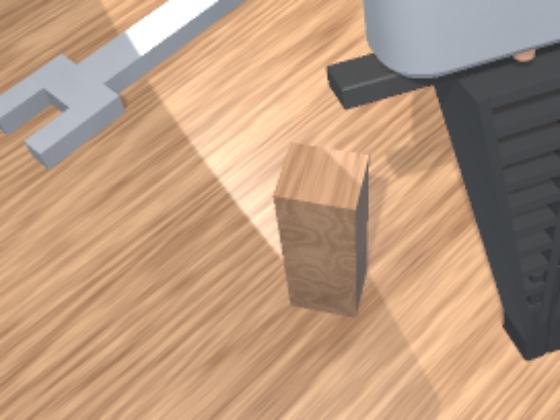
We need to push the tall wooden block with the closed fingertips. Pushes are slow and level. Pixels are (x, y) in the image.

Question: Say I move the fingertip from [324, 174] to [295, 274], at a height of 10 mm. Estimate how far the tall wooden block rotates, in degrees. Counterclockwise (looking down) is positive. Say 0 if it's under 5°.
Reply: 53

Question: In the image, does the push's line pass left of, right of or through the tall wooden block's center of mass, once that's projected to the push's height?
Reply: Left of it

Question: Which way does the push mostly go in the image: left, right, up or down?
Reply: down
